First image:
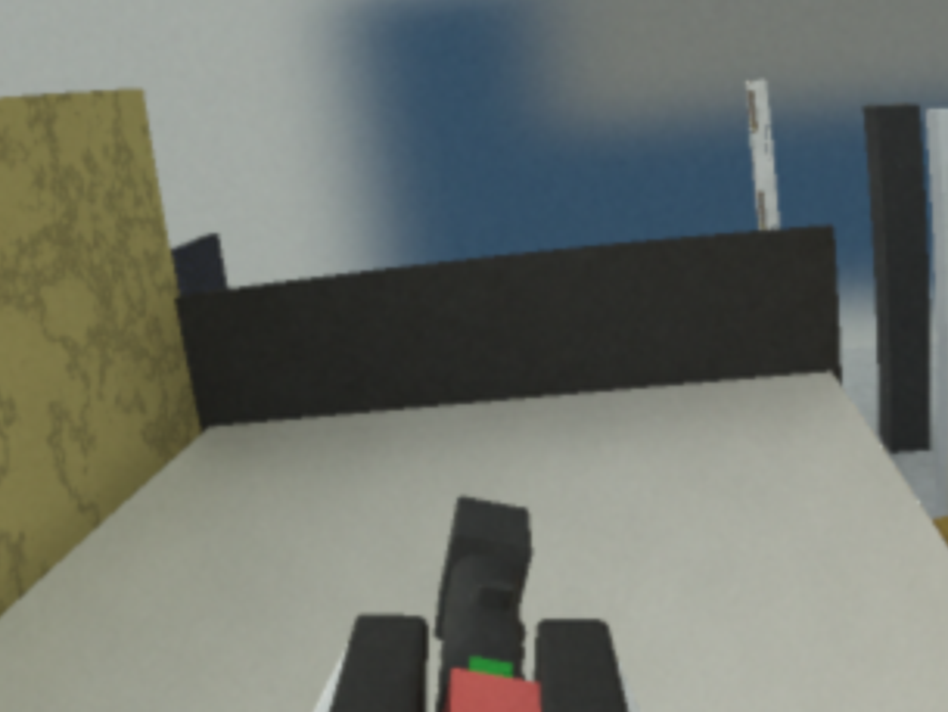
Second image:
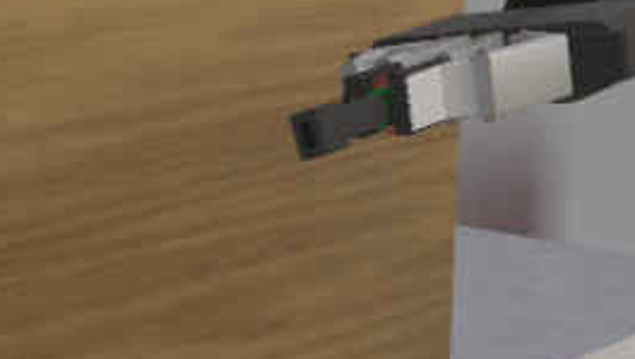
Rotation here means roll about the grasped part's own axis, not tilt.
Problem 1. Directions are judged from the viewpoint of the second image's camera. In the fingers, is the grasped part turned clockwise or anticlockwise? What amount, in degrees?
anticlockwise, 10 deg

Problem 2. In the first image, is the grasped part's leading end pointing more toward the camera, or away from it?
away
